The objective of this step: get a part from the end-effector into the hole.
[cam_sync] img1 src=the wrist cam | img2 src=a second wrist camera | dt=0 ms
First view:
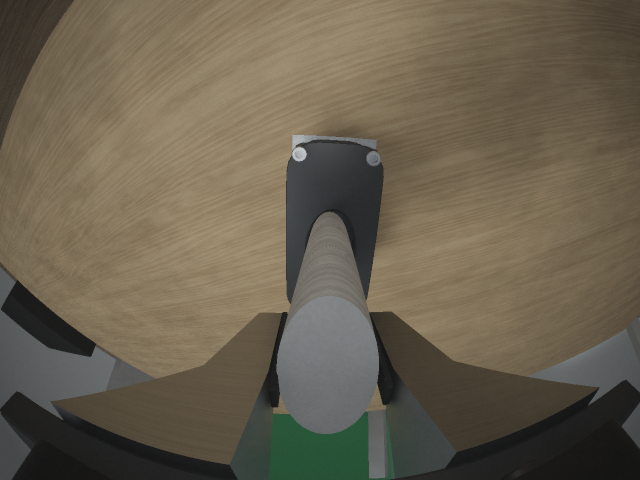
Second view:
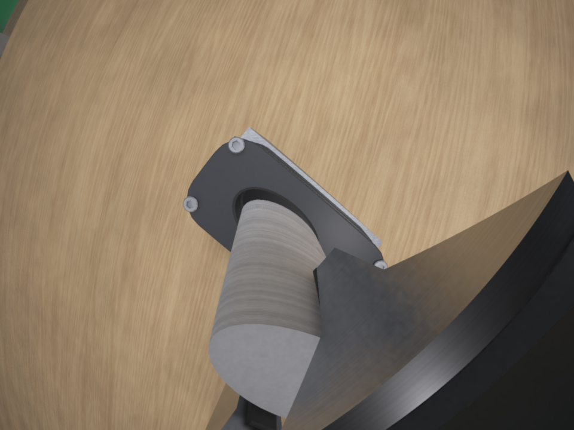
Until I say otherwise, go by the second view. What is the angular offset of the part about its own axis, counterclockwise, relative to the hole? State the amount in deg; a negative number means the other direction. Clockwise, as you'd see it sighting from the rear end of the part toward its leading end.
2

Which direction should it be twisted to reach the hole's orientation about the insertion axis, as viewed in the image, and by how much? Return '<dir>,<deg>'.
clockwise,2

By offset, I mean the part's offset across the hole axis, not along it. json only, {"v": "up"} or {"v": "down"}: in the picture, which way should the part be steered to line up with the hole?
{"v": "up"}

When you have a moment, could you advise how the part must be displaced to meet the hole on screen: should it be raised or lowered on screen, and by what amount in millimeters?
Raised, 0.9 mm

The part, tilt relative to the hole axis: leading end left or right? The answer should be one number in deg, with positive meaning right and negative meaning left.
-7

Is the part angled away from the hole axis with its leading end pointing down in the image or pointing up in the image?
Up
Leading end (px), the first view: (328, 251)
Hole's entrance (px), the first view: (330, 251)
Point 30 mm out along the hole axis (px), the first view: (331, 287)
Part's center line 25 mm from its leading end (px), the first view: (328, 272)
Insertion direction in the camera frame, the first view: [0.02, -0.39, 0.92]
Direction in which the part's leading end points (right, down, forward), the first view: [0.03, -0.26, 0.97]
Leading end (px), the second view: (281, 232)
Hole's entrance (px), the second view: (275, 227)
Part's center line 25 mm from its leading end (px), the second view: (286, 258)
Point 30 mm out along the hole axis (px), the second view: (268, 249)
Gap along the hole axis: 5.0 mm
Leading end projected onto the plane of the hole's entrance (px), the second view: (282, 229)
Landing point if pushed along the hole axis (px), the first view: (328, 246)
